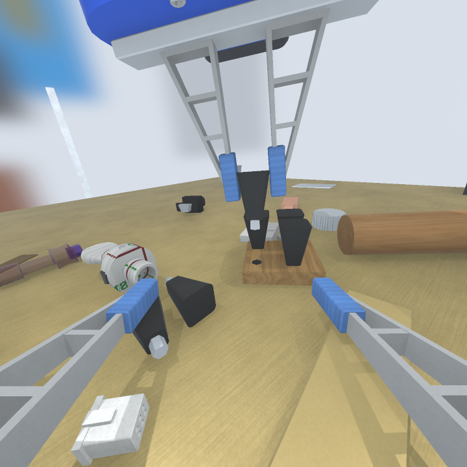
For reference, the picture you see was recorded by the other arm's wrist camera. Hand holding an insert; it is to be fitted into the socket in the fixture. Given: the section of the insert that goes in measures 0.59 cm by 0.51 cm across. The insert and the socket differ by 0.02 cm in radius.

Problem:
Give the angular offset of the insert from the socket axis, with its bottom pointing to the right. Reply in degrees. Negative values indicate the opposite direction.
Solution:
-1
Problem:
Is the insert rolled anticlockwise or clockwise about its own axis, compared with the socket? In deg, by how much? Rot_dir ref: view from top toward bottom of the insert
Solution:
Hard to tell from this view: probably between 38° clockwise and 7° anticlockwise. I'd look again from closer, or from another side.
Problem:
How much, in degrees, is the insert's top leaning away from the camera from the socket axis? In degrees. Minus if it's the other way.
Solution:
8
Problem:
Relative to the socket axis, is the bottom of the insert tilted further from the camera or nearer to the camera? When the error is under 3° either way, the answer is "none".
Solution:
nearer
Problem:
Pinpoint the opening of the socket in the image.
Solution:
(256,262)
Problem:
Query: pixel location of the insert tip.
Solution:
(255,228)
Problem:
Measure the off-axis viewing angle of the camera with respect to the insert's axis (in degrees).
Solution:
77°
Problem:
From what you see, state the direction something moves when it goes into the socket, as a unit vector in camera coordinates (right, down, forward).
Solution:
[0.08, 0.92, 0.38]
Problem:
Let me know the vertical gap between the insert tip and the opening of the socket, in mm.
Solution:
24 mm
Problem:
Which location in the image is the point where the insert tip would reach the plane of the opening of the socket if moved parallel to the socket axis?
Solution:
(256,265)
